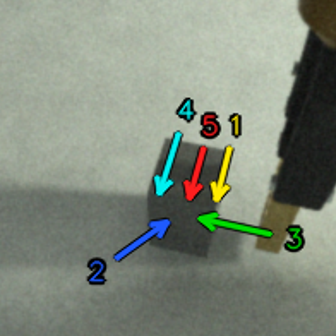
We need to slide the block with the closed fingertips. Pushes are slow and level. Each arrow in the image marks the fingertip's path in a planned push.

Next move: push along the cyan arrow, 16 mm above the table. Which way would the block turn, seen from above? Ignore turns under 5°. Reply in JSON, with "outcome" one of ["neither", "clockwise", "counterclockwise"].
{"outcome": "counterclockwise"}
